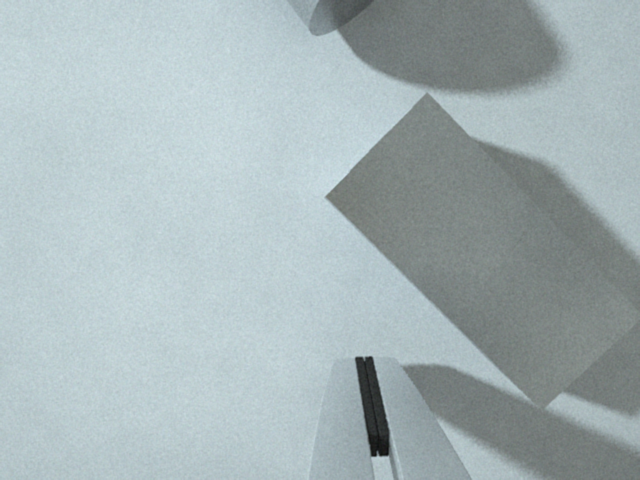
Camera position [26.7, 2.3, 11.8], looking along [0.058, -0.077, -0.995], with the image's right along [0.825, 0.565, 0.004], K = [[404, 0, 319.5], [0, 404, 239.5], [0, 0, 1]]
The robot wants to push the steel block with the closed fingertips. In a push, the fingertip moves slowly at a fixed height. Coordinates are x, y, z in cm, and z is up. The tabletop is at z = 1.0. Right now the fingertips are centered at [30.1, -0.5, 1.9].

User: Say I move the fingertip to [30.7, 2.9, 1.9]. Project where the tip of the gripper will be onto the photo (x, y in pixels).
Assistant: [462, 274]

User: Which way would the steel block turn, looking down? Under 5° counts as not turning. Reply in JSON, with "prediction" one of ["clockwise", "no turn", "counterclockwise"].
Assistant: {"prediction": "counterclockwise"}

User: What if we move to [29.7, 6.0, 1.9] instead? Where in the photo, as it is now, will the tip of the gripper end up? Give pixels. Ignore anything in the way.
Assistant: [505, 146]
